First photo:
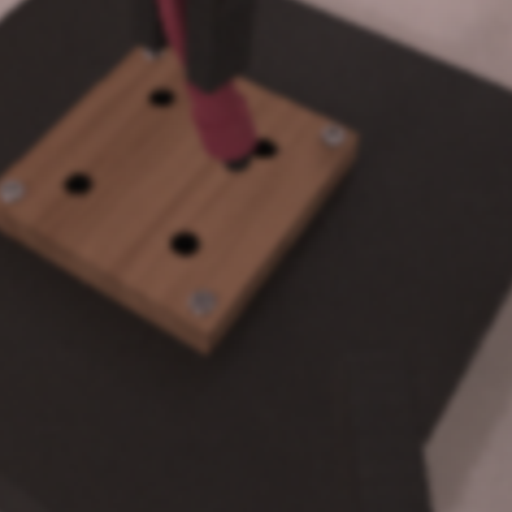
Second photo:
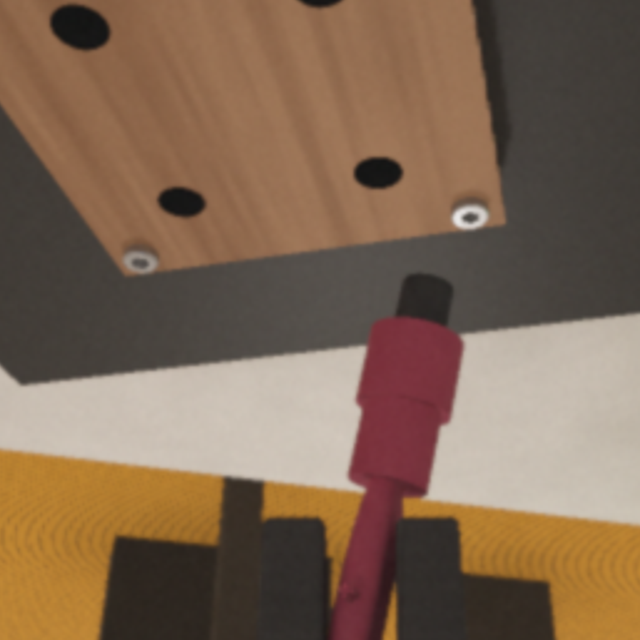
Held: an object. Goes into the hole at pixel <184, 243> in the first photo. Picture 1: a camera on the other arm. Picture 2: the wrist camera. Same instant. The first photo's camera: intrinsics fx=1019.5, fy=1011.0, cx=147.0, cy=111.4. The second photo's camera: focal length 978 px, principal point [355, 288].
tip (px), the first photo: [238, 161]
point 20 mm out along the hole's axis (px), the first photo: [185, 194]
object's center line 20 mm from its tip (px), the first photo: [216, 102]
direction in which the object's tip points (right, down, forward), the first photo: [0.29, 0.68, 0.67]
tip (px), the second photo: [428, 284]
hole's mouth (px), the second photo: [378, 173]
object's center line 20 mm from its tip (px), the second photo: [399, 425]
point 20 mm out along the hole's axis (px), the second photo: [380, 275]
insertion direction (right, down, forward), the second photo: [0.00, -0.82, 0.57]
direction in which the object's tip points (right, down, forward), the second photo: [0.21, -0.89, 0.40]
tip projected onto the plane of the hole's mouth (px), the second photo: [420, 128]
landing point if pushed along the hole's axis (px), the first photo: [232, 235]
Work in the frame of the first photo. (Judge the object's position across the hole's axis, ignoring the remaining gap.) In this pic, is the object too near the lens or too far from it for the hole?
Too far
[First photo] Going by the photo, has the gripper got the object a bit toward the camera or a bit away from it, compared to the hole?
A bit away from the camera, 3.3 mm.
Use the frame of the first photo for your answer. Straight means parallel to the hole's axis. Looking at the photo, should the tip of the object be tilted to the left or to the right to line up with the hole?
To the left.
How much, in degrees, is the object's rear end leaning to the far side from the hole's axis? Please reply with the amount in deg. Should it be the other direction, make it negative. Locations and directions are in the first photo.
1.1
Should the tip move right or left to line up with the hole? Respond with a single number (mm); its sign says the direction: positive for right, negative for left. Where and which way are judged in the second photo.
-6.8
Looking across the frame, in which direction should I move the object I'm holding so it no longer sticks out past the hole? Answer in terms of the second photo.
To the left.
